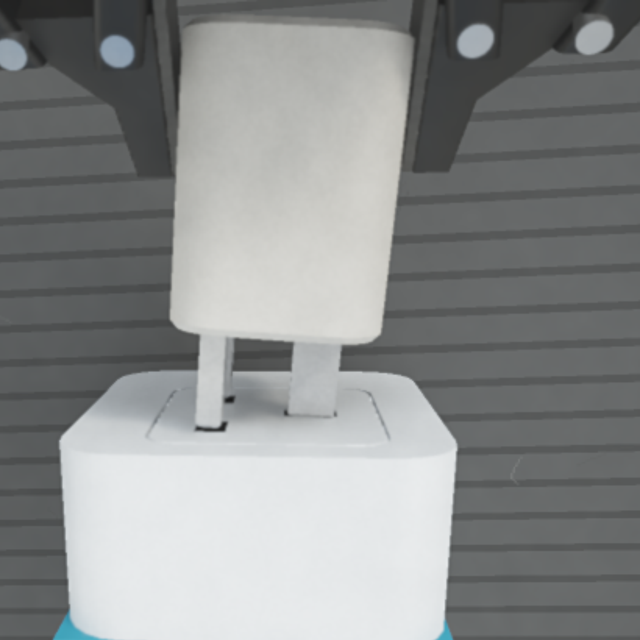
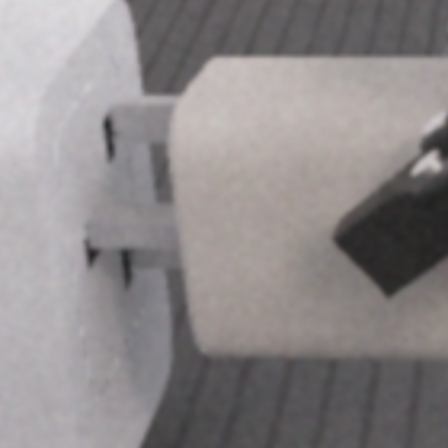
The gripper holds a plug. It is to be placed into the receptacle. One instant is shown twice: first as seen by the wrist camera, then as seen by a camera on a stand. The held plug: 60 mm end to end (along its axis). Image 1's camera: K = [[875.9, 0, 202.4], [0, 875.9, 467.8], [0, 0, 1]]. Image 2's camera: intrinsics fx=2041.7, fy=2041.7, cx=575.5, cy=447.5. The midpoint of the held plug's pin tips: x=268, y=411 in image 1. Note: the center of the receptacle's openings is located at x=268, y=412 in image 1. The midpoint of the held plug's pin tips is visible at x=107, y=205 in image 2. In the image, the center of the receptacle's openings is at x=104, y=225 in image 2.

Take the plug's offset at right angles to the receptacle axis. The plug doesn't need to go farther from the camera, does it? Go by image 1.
Yes, it does.

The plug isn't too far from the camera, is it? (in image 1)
No, it isn't.

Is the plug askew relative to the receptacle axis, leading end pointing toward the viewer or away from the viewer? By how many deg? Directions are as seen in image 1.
Away, 1 degree

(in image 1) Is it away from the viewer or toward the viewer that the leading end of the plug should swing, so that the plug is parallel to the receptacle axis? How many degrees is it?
Toward, 1 degree

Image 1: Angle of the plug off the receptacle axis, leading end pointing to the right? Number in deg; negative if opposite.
-4

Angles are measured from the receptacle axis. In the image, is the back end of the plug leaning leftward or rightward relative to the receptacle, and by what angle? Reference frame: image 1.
Rightward, 4°
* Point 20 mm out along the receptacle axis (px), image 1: x=269, y=301
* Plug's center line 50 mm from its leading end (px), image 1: x=292, y=109
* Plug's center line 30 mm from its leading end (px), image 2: x=294, y=207
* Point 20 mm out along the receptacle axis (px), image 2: x=229, y=224
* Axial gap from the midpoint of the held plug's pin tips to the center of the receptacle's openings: 0.9 mm
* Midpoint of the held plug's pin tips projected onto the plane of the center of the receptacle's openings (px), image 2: x=101, y=205
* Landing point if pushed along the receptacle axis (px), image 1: x=268, y=416
